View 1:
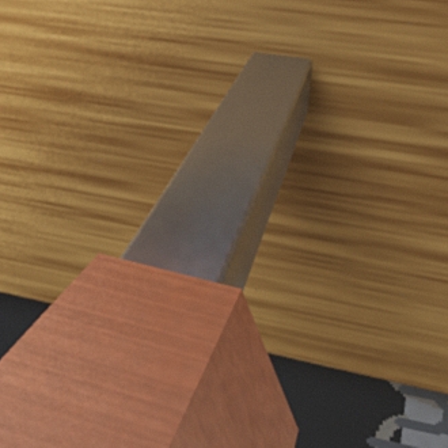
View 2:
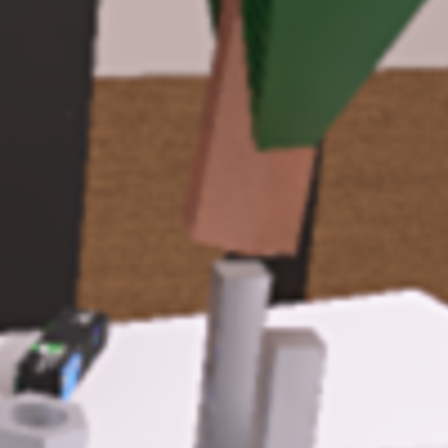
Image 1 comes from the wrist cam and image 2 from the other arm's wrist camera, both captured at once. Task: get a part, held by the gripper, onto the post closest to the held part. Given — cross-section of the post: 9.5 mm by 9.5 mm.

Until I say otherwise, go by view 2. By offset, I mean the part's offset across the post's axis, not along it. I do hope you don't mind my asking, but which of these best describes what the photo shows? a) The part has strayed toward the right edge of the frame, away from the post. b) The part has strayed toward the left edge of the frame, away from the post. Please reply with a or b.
b
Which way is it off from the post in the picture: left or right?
Left
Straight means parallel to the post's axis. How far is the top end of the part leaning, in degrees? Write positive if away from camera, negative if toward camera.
+2.1°
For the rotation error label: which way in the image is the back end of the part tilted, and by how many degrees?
Right, 5.5°
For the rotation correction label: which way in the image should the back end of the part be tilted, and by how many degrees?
Left, 5.5°
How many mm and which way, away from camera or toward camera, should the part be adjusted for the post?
1.4 mm away from the camera.
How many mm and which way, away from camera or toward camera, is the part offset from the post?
1.4 mm toward the camera.
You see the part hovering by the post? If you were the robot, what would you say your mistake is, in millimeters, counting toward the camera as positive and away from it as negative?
+1.4 mm
